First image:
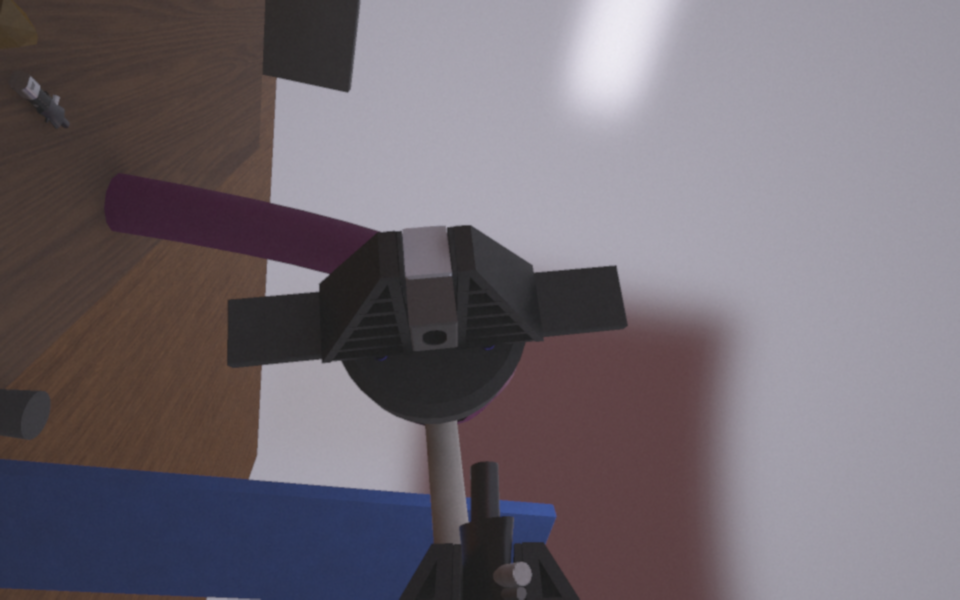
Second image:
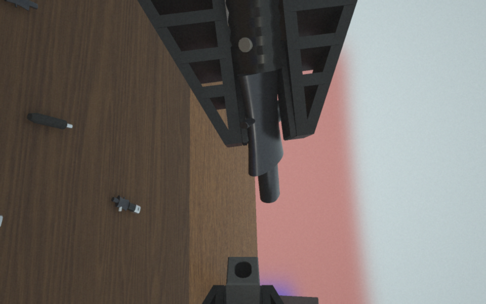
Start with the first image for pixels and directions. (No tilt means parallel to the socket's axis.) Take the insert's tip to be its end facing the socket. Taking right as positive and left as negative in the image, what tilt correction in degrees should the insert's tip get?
-6°
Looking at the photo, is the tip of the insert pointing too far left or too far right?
It's pointing too far right.
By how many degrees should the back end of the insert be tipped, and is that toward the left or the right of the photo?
6°, toward the right.
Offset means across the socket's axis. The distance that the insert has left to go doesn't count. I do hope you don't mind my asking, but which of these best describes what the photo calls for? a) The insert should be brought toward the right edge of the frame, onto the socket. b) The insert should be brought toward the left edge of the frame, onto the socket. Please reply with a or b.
b
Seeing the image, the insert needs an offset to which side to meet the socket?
The left
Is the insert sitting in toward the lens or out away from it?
out
